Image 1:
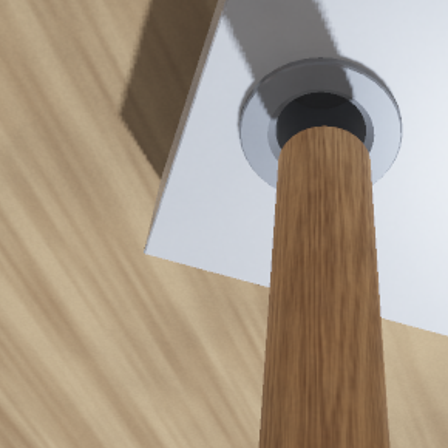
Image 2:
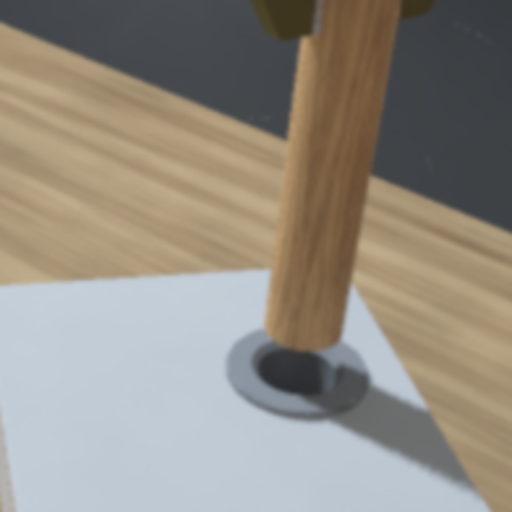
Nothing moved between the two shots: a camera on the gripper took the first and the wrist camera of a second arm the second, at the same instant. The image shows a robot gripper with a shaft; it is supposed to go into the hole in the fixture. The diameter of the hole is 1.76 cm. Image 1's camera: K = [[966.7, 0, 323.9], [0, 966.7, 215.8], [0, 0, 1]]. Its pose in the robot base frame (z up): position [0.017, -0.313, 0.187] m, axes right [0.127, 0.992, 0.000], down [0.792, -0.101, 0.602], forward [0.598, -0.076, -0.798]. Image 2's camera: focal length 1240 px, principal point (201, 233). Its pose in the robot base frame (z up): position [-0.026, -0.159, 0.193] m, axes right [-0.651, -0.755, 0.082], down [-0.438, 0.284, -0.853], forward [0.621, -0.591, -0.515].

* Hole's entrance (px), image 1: (320, 135)
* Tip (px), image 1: (324, 165)
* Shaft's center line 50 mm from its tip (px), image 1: (324, 364)
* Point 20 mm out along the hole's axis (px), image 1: (320, 196)
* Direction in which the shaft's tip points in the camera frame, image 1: [0.00, -0.60, 0.80]
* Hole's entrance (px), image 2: (297, 366)
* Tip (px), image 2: (303, 327)
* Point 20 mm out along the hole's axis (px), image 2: (309, 291)
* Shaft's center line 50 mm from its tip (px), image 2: (335, 117)
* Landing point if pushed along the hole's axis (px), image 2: (296, 368)
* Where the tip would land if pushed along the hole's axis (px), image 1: (324, 133)
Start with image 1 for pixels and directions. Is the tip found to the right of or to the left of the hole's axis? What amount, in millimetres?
Right, 1 mm
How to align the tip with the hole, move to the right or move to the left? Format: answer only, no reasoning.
Left
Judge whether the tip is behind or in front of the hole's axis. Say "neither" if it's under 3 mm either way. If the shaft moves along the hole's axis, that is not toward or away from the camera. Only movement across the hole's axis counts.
neither
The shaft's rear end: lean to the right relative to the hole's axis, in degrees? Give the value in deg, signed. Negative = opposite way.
0.0
